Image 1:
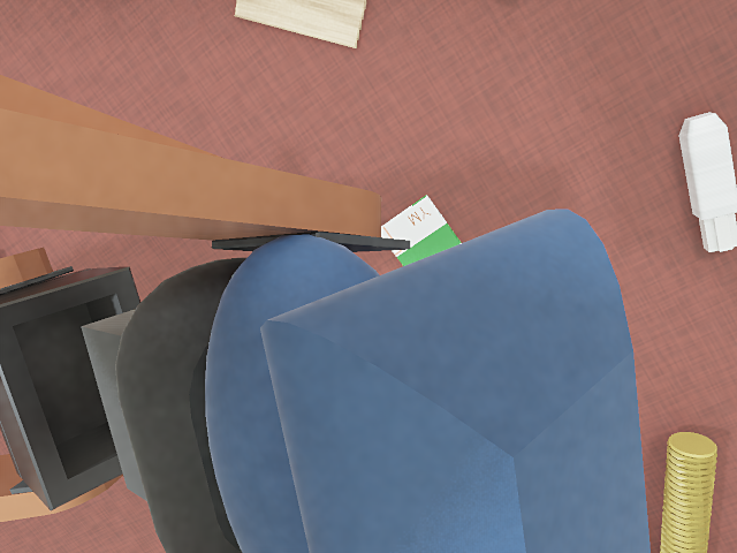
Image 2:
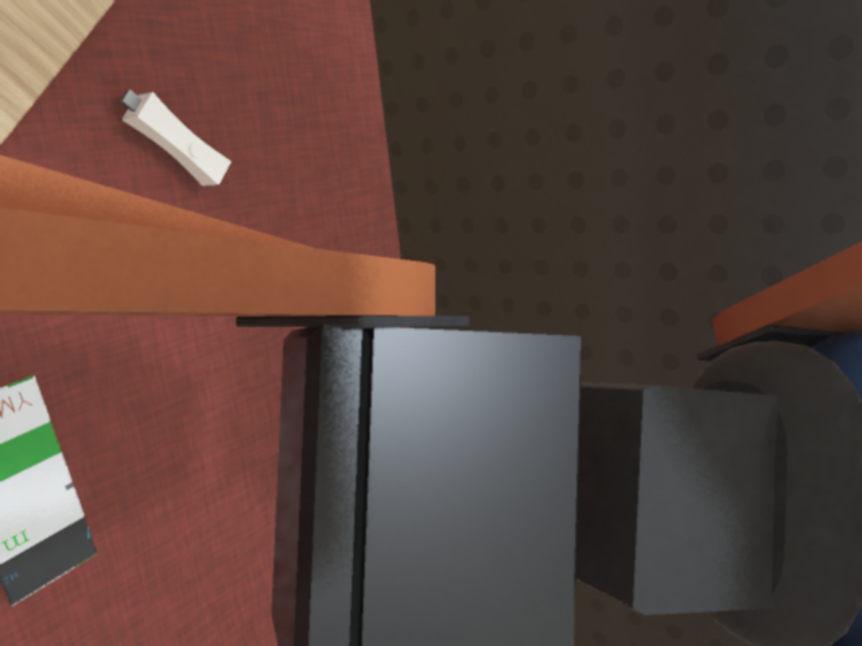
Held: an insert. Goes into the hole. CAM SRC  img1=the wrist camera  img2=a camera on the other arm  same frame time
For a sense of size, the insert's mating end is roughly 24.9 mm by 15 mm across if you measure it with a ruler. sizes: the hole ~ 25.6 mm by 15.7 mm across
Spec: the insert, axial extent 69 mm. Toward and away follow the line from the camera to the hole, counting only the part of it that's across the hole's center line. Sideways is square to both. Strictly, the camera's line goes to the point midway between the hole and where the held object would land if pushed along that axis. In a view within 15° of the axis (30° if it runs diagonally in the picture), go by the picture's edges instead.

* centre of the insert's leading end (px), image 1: (150, 387)
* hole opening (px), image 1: (92, 384)
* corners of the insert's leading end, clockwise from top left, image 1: (81, 329), (174, 299), (208, 437), (124, 481)
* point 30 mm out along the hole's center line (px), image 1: (168, 415)
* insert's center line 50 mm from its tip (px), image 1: (393, 473)
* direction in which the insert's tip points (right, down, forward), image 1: [-0.70, -0.03, 0.71]
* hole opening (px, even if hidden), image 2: (527, 488)
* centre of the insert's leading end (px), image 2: (601, 487)
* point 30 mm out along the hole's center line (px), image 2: (754, 482)
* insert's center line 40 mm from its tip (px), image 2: (846, 492)
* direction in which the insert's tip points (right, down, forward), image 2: [-0.93, -0.10, -0.34]
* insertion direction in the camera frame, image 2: [-0.95, -0.05, -0.29]
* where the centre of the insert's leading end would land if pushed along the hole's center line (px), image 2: (509, 489)
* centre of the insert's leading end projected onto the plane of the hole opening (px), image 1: (123, 378)

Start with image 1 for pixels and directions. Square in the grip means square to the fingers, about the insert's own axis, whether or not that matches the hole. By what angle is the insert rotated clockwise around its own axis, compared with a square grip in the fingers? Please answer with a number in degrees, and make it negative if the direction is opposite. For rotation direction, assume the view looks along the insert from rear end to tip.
-16

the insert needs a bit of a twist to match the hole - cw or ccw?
ccw

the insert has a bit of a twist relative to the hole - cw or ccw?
cw

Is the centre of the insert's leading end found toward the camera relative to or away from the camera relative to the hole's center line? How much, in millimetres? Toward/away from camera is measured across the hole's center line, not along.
away, 4.1 mm

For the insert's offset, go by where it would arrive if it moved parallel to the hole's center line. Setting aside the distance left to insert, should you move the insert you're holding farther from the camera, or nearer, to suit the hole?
Nearer

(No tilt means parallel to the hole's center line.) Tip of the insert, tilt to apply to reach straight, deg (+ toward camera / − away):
-4°

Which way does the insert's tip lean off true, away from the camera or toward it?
Toward

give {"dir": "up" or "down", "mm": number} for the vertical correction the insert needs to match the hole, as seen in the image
{"dir": "down", "mm": 2.5}
